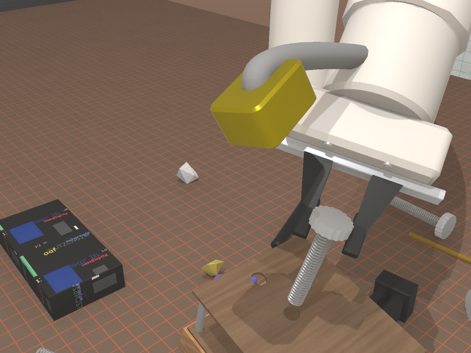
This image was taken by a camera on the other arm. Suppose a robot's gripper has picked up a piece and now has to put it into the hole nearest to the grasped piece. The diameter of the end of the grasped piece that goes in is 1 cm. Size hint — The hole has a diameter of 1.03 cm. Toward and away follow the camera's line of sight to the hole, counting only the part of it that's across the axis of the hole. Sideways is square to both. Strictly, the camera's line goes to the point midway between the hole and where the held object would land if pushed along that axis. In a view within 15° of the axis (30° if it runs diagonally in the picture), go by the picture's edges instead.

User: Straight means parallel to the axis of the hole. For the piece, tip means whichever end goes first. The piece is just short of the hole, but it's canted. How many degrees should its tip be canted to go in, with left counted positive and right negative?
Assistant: -5°
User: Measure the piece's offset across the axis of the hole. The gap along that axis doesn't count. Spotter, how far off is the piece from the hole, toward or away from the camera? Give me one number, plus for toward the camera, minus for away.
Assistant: -3.7 mm
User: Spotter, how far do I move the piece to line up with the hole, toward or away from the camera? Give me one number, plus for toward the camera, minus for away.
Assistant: +3.7 mm
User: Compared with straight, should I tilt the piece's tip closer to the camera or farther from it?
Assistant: Farther from the camera.
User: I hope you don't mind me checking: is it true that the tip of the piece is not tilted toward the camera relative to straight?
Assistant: No
